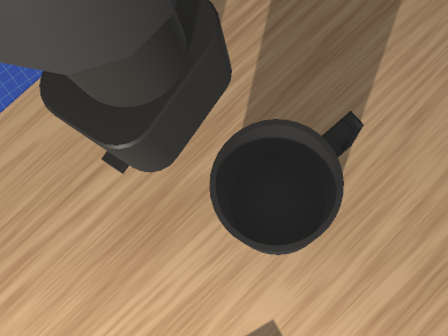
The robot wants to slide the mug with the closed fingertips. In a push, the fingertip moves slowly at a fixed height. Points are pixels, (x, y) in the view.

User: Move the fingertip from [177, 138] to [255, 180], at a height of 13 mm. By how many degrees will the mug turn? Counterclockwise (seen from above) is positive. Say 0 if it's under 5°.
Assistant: 0
